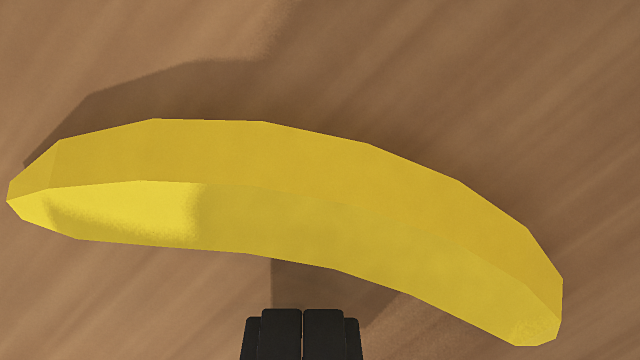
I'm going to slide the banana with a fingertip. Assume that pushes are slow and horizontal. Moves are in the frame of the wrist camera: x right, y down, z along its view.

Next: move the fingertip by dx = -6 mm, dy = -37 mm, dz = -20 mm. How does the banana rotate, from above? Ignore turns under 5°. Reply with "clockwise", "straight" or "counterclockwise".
clockwise
